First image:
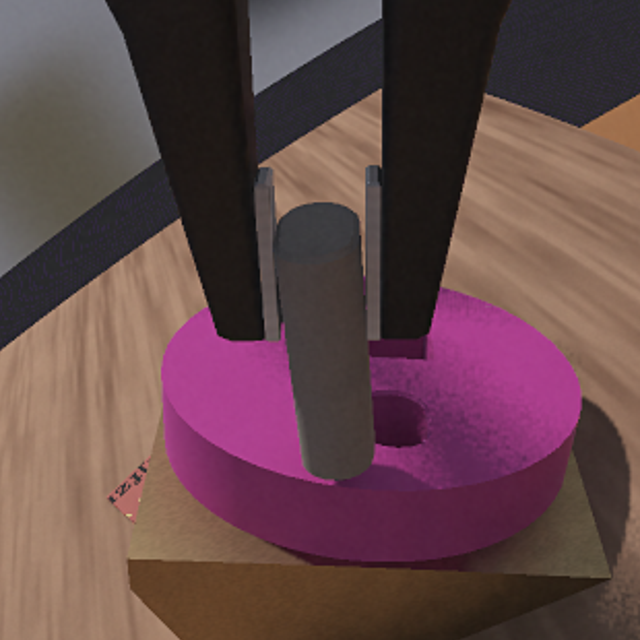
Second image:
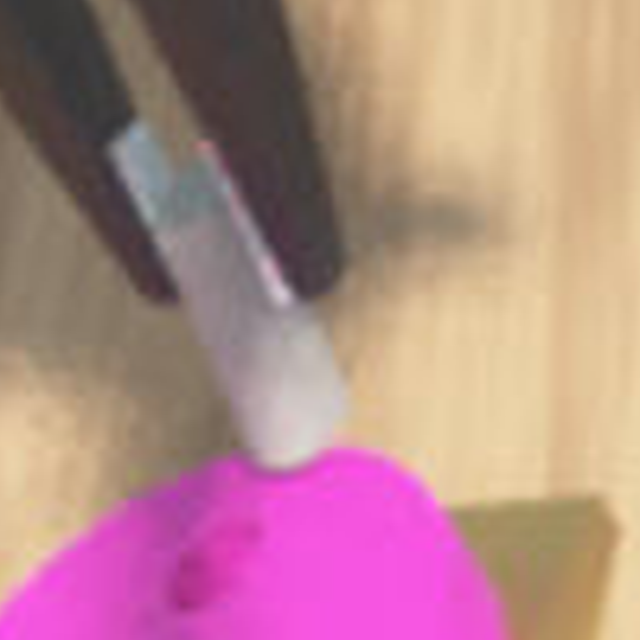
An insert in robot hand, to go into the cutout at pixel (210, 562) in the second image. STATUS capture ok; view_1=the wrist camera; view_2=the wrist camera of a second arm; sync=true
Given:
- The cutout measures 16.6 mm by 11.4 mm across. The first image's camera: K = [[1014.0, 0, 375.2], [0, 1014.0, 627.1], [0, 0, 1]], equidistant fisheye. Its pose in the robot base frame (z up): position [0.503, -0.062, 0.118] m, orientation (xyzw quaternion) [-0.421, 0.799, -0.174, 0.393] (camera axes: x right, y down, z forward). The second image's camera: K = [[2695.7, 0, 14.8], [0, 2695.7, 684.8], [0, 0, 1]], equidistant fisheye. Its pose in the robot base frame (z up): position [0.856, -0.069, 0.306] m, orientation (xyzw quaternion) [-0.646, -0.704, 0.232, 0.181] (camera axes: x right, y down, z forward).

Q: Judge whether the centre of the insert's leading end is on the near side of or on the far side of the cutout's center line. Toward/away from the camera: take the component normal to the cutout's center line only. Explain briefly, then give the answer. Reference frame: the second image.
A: The second image: tip at x=303, y=433, cutout at x=210, y=562
The first image: tip at x=338, y=448, cutout at x=393, y=417
Let g be the gap along the axis, d the offset away from the second image's camera, and s the offset to the right in the second image
s ≈ 19.0 mm
In the second image it looks 6.3 mm out along the axis: 0.84 g + 0.54 d - 0.02 s = 6.3
In the first image it looks -5.6 mm out along the axis: 0.84 g - 0.32 d - 0.43 s = -5.6
Solving: g = 4.9 mm, d = 4.8 mm
Answer: Far side
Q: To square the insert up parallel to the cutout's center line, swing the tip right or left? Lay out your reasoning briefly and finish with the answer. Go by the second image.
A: Tip at x=303, y=433
30 mm back along its center line: x=223, y=239
If it were straight, that would be at x=184, y=259
The difference has a component of 43.1 px right
At about 8.23 px/mm, that's 43.1 / 8.23 = 5.2 mm
Its back end leans asin(5.2 / 30) = 10° that way, so its tip points left
Answer: Right
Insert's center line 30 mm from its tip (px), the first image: x=321, y=280
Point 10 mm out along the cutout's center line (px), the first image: x=399, y=366
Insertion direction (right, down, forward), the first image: [-0.08, 0.71, 0.70]
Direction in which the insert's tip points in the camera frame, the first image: [0.05, 0.62, 0.78]
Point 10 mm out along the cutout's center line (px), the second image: x=170, y=507
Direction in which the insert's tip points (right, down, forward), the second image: [0.38, 0.73, 0.57]
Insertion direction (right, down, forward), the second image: [0.53, 0.66, 0.53]
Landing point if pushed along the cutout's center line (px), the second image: x=321, y=460
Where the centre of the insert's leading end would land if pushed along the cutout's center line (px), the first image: x=336, y=474
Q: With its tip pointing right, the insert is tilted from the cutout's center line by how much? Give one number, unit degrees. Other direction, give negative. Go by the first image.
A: 7
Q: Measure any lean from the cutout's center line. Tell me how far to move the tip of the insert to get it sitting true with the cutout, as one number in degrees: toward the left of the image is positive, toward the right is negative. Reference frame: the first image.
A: 7°
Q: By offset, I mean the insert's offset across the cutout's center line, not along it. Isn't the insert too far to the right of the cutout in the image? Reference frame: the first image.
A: No
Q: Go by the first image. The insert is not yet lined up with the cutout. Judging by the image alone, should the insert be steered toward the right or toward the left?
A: Toward the right
